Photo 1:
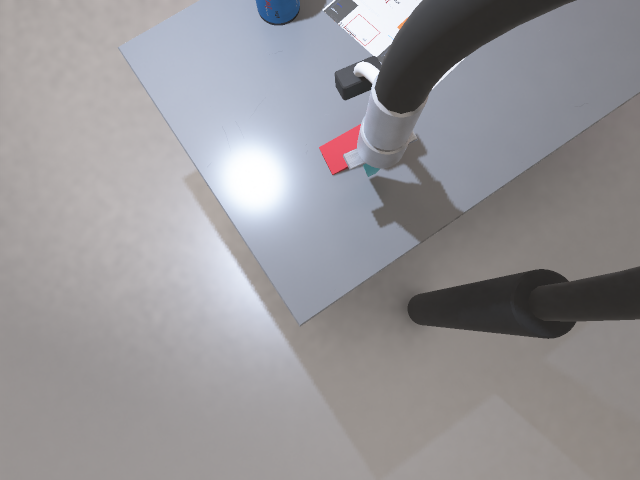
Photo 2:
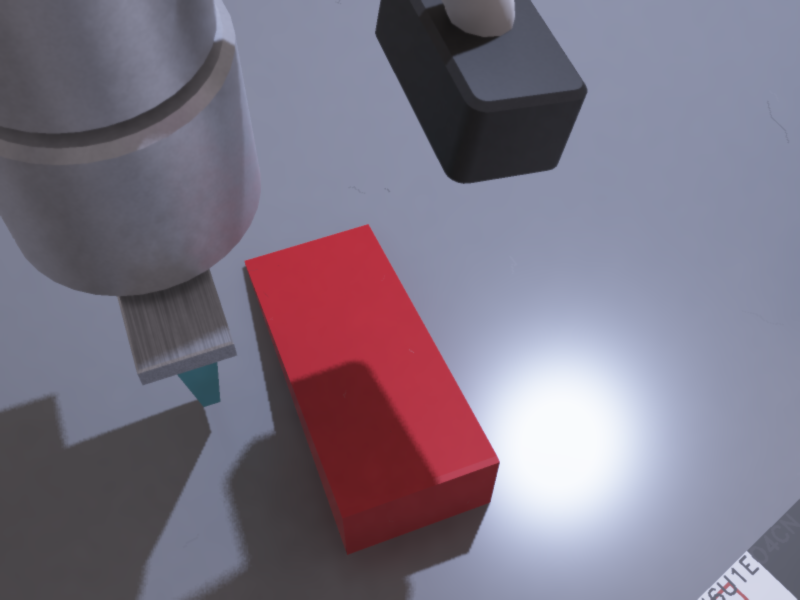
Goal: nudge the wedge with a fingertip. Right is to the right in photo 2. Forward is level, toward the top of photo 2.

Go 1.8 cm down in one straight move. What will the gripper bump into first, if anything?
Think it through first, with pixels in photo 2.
Path of the gripper's tip: (207, 389) to (216, 415)
Height above the table: 1.0 cm to -0.8 cm
After 1.1 cm, a finger hits the table at (219, 403).
Answer: The table
